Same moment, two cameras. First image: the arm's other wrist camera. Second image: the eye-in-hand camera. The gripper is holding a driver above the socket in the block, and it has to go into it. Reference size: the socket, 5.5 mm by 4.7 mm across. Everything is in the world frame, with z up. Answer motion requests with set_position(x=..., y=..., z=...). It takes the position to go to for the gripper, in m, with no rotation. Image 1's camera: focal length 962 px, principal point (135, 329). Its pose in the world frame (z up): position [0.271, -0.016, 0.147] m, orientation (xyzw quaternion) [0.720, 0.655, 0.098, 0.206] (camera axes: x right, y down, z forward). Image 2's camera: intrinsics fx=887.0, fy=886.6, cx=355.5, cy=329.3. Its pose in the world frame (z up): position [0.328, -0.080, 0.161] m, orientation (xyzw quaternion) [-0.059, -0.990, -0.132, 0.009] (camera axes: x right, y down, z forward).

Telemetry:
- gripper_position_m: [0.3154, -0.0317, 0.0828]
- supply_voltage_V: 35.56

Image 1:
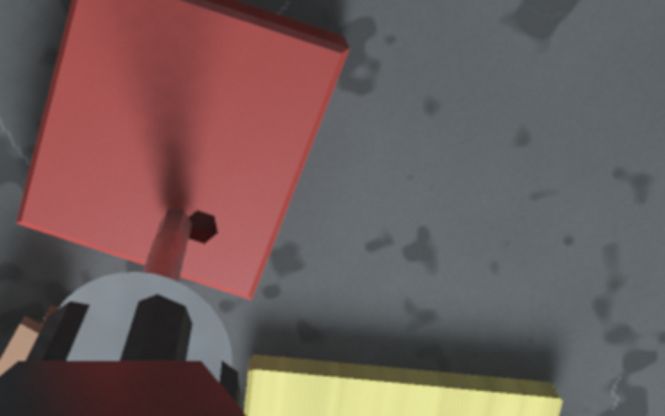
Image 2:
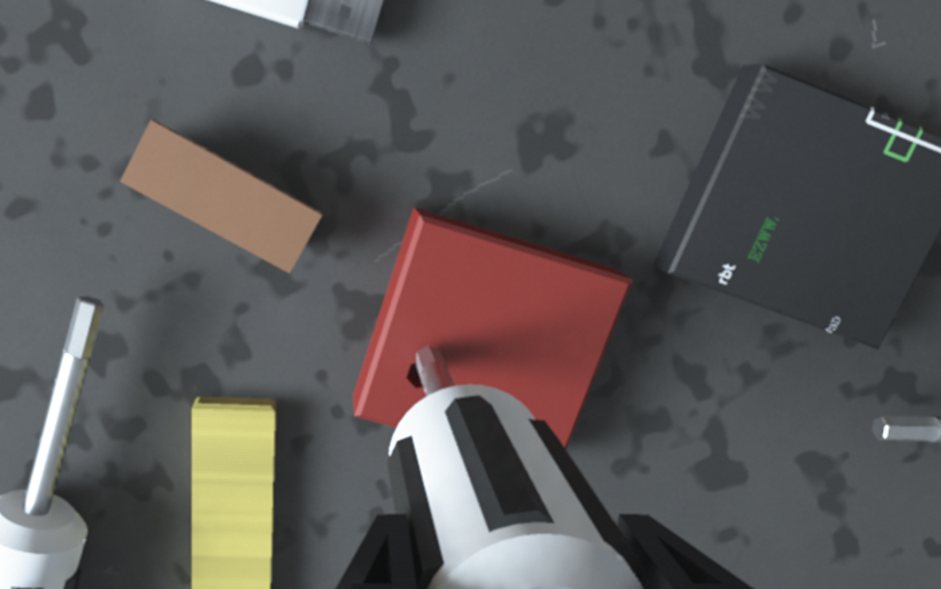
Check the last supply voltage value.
35.56 V

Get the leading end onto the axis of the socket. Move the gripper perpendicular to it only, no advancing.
set_position(x=0.3169, y=-0.0283, z=0.0828)
